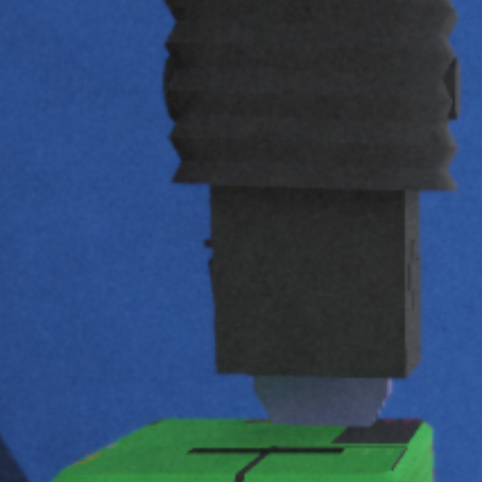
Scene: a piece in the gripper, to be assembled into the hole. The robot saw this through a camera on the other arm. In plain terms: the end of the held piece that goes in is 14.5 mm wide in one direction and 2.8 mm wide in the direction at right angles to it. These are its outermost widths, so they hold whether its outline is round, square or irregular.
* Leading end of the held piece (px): (323, 423)
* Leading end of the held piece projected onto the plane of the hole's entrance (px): (324, 426)
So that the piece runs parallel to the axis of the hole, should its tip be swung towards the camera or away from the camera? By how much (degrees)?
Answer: 1° towards
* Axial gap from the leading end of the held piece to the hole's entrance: 0 mm
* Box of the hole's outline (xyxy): [184, 447, 346, 454]
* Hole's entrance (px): (266, 450)
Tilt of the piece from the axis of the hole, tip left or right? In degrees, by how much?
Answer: 1° left
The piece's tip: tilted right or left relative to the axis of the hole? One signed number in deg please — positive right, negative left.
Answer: -1
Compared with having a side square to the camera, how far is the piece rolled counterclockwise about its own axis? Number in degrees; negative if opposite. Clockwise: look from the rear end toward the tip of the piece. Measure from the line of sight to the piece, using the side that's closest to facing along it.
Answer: -11
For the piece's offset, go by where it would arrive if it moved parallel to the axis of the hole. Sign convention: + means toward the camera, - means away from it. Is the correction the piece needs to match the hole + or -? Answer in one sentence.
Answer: The correction is +.
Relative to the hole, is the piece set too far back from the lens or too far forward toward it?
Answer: Too far back from the lens, 13 mm.
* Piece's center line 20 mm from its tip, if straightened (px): (316, 238)
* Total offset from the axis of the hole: 15 mm
